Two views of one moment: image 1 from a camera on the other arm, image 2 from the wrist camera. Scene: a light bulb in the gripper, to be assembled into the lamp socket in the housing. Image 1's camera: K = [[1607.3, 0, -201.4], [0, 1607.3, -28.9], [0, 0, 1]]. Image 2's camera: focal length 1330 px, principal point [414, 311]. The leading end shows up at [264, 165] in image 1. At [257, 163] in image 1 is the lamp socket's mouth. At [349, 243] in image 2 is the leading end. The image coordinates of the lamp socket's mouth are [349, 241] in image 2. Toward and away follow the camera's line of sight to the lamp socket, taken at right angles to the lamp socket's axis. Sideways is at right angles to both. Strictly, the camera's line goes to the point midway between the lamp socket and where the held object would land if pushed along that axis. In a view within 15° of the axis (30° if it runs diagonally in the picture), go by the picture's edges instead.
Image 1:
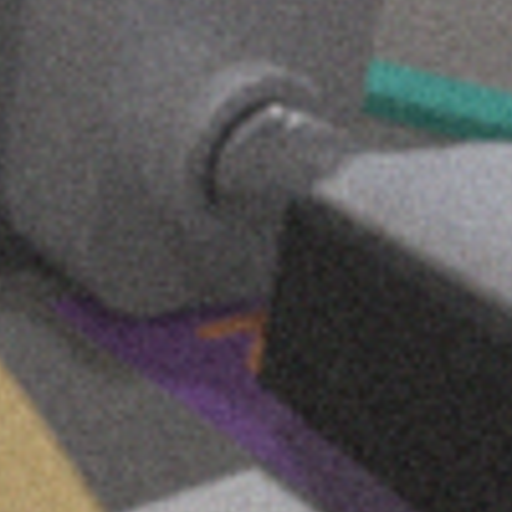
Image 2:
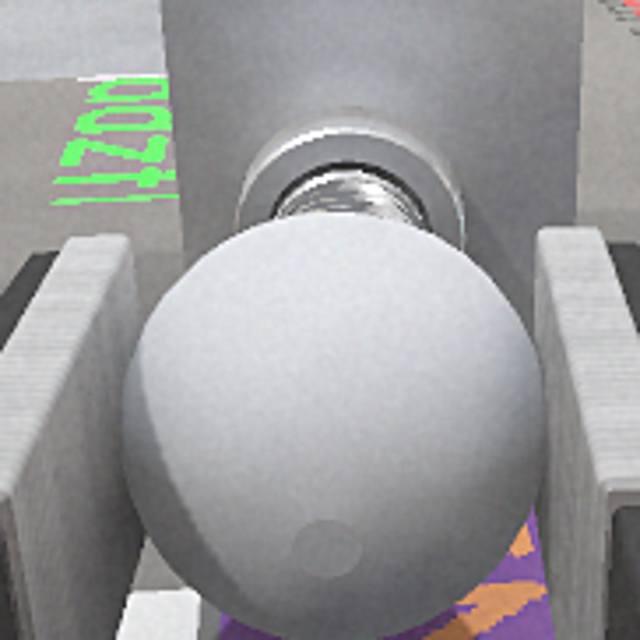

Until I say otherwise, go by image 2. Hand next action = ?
It's lined up and straight, so guide it straight in.
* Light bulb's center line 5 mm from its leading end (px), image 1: [291, 180]
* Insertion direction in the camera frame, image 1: [-0.43, -0.29, 0.86]
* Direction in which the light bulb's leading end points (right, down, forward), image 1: [-0.43, -0.29, 0.85]
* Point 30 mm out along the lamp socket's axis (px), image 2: [337, 376]
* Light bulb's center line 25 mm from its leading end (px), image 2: [341, 353]
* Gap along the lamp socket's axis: 1 mm
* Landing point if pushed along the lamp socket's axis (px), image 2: [349, 238]
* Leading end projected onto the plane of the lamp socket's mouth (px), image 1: [258, 161]
